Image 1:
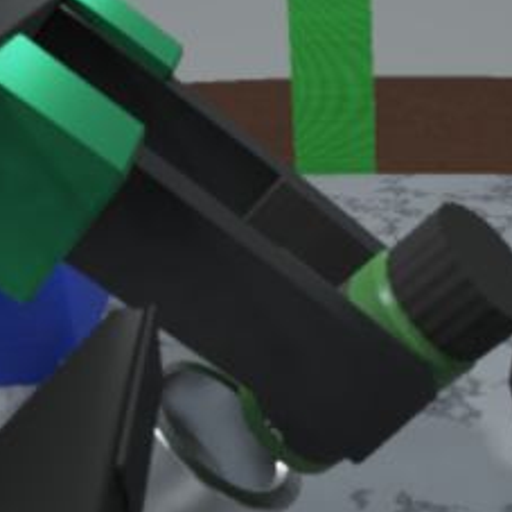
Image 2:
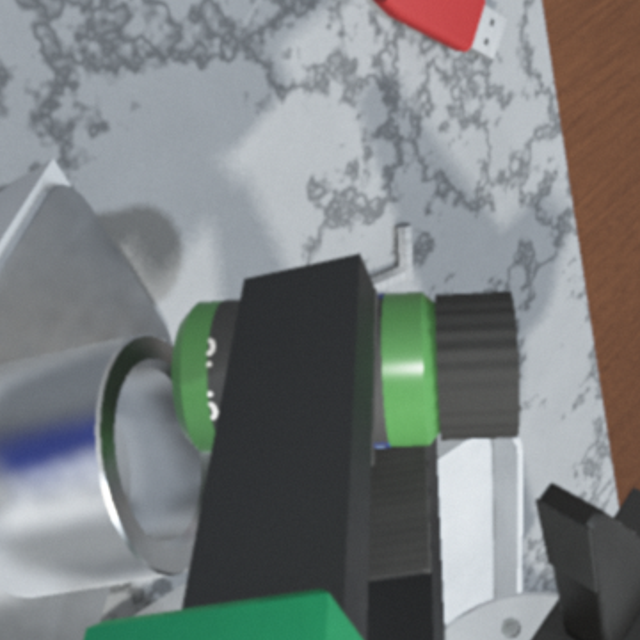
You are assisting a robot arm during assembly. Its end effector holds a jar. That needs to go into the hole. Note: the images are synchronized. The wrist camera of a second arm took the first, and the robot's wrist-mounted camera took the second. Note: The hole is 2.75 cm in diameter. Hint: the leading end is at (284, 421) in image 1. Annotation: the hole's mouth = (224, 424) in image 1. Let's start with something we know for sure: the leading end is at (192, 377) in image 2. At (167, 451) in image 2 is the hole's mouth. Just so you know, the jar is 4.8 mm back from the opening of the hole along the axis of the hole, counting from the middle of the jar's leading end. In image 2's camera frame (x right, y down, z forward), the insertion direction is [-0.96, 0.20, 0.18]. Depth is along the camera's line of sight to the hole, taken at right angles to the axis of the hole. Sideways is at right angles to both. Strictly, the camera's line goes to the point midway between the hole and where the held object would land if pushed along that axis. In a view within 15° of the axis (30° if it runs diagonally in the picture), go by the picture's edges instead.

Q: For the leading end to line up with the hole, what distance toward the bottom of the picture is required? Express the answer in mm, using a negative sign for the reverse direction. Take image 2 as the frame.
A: 11

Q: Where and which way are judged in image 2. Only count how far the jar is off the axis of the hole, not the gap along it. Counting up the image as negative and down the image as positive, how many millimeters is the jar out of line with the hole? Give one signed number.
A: -11 mm

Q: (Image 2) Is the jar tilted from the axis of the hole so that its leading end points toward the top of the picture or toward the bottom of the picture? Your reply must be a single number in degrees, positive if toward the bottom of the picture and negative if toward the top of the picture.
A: -9

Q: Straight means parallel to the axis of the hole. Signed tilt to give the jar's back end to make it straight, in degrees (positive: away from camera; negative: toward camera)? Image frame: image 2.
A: -8°

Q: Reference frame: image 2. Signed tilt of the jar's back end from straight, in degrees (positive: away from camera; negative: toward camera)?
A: +8°

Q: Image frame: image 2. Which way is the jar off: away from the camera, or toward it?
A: away

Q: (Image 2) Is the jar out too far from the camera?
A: Yes
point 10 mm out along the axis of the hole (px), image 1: (259, 389)
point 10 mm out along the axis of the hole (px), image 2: (225, 440)
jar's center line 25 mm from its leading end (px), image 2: (345, 371)
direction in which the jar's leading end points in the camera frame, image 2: [-1.00, 0.04, 0.05]
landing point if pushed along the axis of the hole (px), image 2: (165, 382)
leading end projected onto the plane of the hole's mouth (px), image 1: (268, 437)
